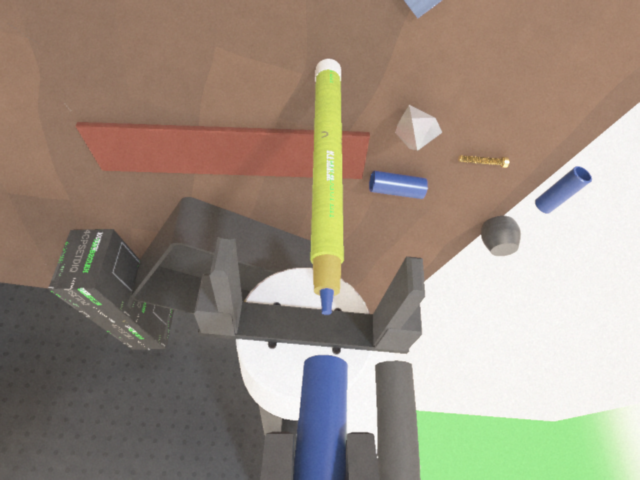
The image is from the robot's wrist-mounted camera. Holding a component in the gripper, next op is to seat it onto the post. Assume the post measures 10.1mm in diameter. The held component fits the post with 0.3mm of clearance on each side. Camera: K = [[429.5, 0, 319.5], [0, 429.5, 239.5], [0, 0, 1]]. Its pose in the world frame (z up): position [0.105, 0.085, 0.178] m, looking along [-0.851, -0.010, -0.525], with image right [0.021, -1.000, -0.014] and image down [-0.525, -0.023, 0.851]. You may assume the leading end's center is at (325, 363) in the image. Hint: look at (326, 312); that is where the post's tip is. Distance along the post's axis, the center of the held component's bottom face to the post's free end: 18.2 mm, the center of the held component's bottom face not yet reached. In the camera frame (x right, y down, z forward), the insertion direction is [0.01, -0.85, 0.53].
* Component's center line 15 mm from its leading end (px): (322, 416)
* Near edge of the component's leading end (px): (326, 354)
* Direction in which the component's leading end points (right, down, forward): [0.06, -0.77, 0.64]
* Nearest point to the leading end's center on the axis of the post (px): (326, 368)
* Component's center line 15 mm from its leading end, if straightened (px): (325, 418)
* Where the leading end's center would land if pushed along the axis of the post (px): (326, 306)
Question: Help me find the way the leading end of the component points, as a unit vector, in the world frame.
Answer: [-0.14, -0.05, -0.99]
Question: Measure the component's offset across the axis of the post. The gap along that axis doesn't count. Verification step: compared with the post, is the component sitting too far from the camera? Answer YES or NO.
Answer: NO
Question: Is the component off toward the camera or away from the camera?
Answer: toward the camera
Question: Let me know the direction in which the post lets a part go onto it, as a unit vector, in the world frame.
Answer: [0.00, 0.00, -1.00]
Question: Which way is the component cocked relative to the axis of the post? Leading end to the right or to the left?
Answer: Right
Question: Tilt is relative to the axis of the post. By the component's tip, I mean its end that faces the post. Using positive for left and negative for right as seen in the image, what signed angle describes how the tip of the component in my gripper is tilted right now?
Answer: -3°
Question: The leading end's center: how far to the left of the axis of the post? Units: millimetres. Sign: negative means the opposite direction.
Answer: 0
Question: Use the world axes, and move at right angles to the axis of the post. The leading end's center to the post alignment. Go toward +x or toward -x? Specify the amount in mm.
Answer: 5 mm -x
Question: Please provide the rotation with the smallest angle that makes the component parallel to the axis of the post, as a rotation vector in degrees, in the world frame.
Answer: [3, -8, 0]
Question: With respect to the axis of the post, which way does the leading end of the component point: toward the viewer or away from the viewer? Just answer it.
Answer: Away
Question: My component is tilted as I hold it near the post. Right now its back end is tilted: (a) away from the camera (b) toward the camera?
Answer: b
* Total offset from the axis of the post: 5 mm
